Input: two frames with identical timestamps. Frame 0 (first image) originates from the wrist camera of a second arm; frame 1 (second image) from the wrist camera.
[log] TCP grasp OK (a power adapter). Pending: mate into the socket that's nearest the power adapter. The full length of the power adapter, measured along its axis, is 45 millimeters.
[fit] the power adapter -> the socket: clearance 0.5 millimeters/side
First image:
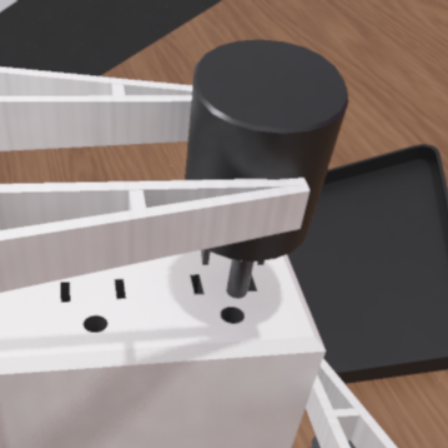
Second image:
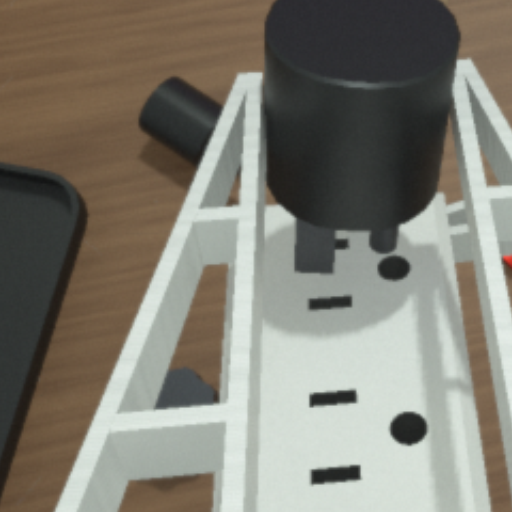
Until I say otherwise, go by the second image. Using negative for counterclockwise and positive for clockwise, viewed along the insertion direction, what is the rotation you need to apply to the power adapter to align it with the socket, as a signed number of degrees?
-5°
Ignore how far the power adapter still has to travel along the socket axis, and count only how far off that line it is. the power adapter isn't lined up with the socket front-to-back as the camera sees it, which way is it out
back, away from the camera
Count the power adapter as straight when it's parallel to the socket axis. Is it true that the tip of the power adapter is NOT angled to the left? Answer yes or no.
no
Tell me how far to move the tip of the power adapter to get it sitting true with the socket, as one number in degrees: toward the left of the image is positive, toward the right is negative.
-6°
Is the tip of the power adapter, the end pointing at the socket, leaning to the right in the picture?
No
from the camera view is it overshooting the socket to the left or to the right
to the left
